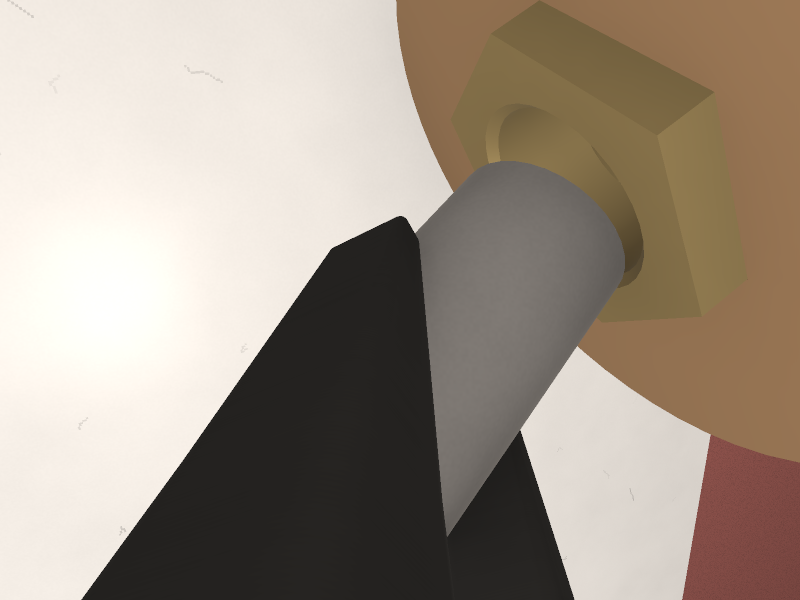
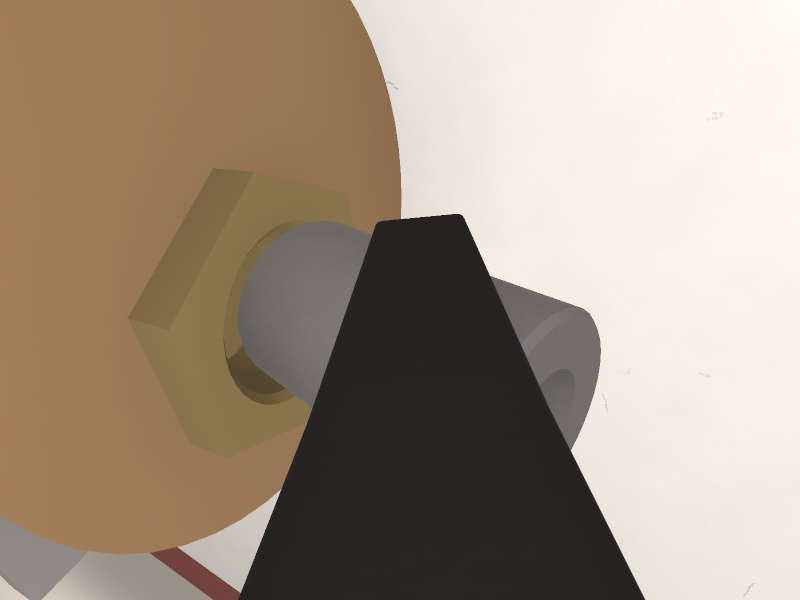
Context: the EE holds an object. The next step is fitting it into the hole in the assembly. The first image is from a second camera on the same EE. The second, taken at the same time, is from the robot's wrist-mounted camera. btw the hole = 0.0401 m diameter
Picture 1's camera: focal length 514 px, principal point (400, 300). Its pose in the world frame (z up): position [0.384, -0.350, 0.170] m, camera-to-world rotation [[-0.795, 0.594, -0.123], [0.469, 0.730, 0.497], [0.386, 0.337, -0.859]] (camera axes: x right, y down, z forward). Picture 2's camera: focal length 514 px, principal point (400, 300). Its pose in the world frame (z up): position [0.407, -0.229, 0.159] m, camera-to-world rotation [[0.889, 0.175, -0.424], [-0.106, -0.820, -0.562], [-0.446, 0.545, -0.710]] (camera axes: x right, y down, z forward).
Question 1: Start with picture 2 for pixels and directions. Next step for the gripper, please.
Swing the object's back end 11° up in the image and 15° farther from the camera, pivoting on its tip. Shift the object 4 mm down in the image and 3 mm farther from the camera. Then push it straight in.
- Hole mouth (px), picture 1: (555, 201)
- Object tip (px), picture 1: (535, 237)
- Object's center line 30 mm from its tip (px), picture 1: (451, 341)
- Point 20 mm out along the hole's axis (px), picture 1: (480, 258)
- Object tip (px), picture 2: (314, 302)
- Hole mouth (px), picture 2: (293, 313)
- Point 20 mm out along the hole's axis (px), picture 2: (365, 330)
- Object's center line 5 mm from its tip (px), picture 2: (327, 309)
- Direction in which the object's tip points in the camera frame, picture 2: [-0.70, -0.32, 0.64]
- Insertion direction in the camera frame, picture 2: [-0.89, -0.18, 0.42]
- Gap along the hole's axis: 7 mm
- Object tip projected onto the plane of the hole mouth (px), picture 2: (290, 297)
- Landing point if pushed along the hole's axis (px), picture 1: (560, 218)
